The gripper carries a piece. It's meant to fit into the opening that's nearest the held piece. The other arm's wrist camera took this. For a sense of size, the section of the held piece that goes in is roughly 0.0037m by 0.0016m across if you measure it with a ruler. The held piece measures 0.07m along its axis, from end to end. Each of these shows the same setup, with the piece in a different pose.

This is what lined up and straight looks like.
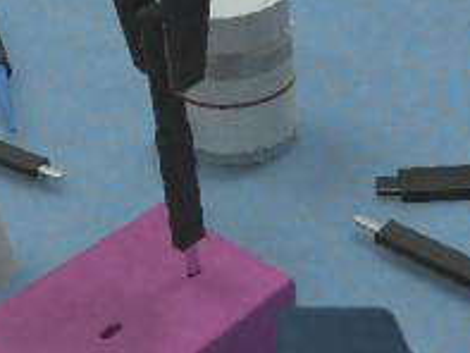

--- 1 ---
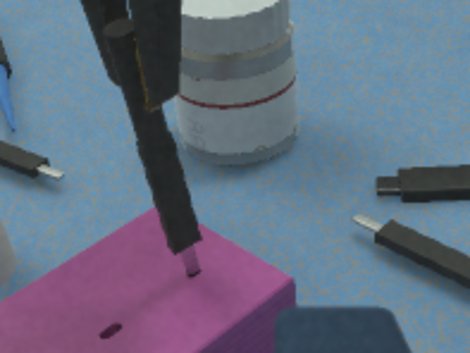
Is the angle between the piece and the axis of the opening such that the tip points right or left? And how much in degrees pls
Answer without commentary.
Right, 6 deg
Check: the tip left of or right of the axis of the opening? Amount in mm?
0.0 mm
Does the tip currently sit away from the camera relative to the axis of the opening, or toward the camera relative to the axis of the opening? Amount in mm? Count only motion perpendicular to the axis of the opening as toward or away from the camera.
Away, 0.1 mm

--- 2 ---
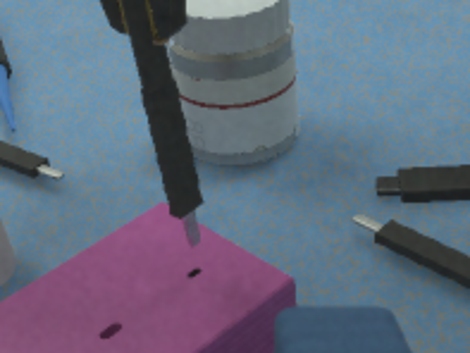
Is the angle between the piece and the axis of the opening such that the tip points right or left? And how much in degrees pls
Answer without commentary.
Right, 4 deg
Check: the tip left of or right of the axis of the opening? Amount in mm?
Right, 1.3 mm
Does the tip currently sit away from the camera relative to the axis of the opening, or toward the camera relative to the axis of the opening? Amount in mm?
Toward, 0.7 mm

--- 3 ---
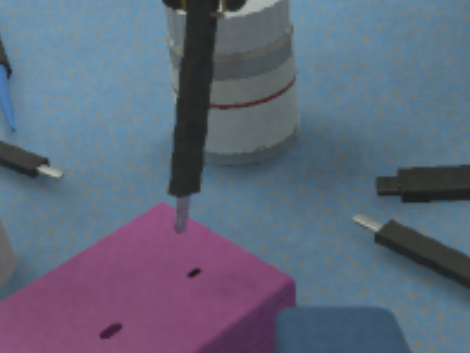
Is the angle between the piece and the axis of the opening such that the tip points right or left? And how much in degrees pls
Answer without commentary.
Left, 13 deg
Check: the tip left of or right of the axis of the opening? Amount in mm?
Left, 1.8 mm
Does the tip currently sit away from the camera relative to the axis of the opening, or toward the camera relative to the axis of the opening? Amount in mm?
Away, 2.4 mm
